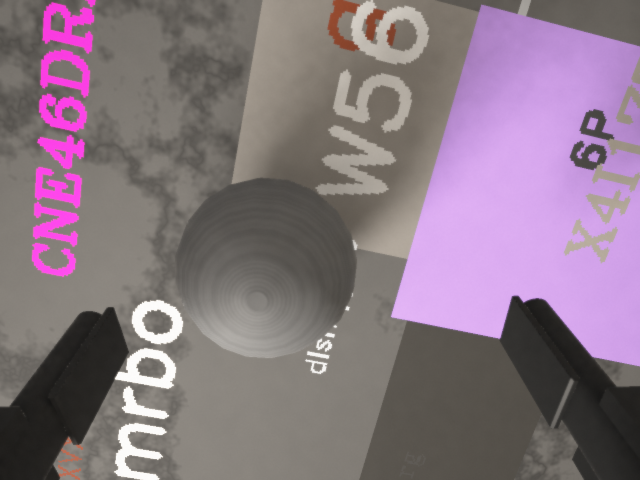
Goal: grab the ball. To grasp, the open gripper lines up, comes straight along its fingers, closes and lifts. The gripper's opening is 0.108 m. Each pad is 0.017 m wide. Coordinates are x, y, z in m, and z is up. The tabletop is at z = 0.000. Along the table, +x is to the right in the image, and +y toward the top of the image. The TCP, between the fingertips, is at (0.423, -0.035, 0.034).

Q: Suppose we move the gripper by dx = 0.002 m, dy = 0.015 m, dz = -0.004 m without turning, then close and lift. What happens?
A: It's held firmly, and lifts cleanly.

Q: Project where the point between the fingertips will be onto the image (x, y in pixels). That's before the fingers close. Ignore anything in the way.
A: (322, 267)

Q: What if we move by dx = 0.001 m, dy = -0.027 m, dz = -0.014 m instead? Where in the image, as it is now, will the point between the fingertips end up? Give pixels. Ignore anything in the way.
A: (318, 379)

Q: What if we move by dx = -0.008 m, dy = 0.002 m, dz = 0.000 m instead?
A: (285, 316)

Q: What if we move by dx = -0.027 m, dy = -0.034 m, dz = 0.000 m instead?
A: (226, 427)

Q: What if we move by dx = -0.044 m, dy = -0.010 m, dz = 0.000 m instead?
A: (161, 356)
